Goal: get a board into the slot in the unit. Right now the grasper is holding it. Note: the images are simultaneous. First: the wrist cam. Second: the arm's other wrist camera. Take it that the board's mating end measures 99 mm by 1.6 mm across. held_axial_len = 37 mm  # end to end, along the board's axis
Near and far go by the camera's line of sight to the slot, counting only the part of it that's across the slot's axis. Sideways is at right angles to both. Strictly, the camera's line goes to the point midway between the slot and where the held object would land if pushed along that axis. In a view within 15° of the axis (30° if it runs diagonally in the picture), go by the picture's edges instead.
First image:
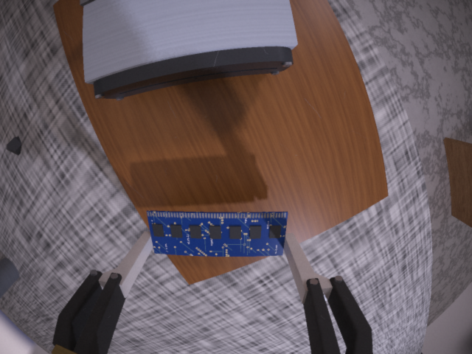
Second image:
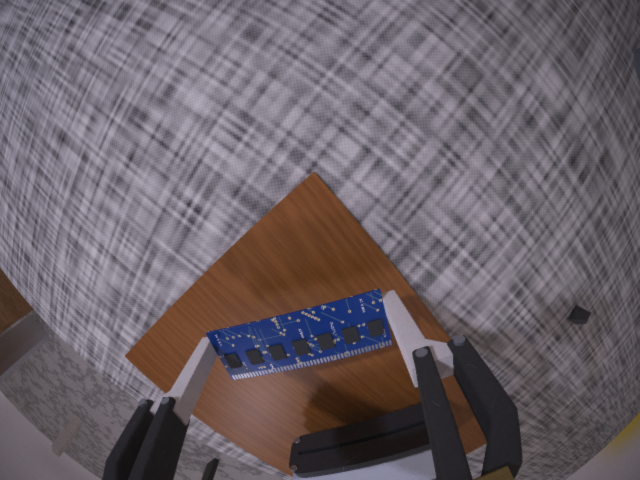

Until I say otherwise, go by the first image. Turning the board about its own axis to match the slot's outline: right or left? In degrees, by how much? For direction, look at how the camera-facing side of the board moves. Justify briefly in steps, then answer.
Across its leading end, its midline runs from (150, 210) to (284, 211)
Matched to the slot, that would run from (149, 212) to (283, 210)
So it's rolled about 3° left
Answer: 3 deg right

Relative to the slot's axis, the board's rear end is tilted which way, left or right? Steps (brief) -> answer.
Leading end at (215, 212)
30 mm back along its center line: (216, 248)
If it were straight, that would be at (222, 248)
The difference has a component of 5.0 px left
At about 1.36 px/mm, that's 5.0 / 1.36 = 3.7 mm
Its rear end leans asin(3.7 / 30) = 7° that way, so its leading end points right
Answer: left
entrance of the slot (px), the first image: (194, 76)
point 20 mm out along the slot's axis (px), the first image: (199, 108)
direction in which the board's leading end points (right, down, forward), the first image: [0.00, -0.95, -0.30]
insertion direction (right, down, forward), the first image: [-0.12, -0.95, -0.30]
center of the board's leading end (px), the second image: (308, 365)
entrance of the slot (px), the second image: (358, 441)
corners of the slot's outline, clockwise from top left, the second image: (299, 451), (422, 420), (423, 423), (299, 454)
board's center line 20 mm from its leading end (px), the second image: (297, 339)
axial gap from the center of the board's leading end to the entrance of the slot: 88.5 mm
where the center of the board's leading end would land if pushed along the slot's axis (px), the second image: (358, 442)
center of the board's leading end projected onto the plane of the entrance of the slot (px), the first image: (194, 76)

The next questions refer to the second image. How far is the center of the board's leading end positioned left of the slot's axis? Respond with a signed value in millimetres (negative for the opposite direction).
0.4
